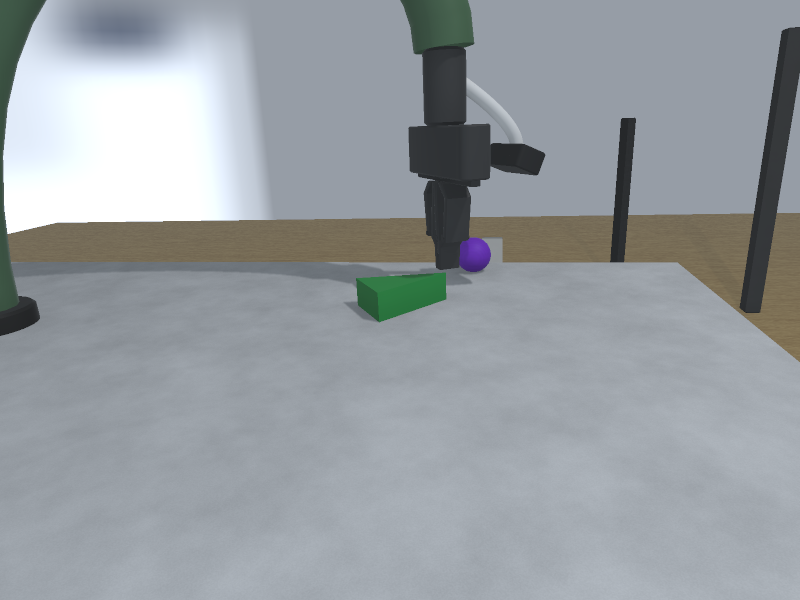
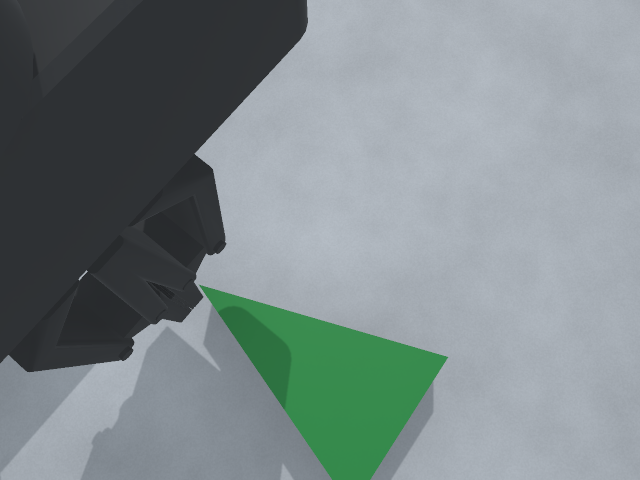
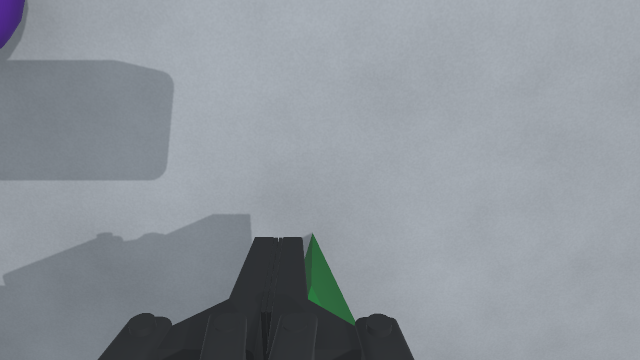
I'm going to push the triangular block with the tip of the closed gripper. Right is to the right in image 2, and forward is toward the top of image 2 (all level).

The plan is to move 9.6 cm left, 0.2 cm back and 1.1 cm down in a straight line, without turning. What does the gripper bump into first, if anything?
The ball
